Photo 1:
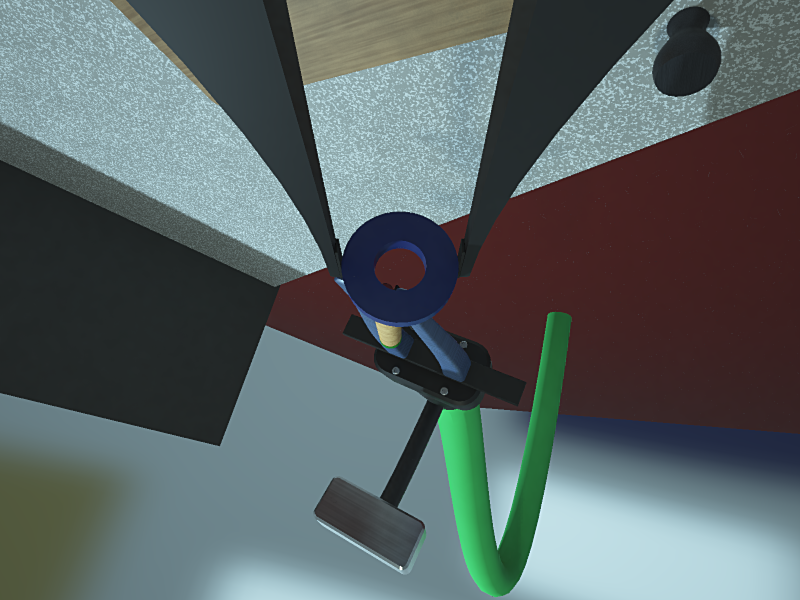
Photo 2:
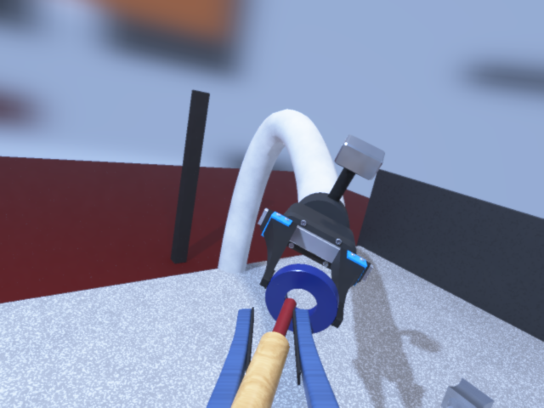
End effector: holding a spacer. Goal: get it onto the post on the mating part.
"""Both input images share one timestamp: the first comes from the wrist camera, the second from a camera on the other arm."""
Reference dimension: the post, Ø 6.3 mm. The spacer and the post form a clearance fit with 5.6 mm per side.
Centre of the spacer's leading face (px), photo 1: x=399, y=272
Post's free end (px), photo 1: x=384, y=290
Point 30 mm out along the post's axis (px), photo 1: x=381, y=264
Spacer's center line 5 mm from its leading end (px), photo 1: x=399, y=267
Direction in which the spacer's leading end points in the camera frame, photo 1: [0.00, 0.24, 0.97]
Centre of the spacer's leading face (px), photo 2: x=300, y=303
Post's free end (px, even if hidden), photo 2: x=290, y=302
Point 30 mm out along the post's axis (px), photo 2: x=301, y=273
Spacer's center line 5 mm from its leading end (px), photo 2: x=302, y=298
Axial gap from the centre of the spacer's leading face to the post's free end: 9.4 mm
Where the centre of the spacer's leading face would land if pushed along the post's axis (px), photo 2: x=296, y=314
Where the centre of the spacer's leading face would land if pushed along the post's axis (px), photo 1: x=399, y=279
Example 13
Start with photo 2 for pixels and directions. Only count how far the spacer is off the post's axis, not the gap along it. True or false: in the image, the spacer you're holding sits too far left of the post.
False
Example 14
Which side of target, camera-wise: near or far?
Far.
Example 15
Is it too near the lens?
No
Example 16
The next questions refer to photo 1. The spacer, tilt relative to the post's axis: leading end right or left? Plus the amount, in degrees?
0 degrees
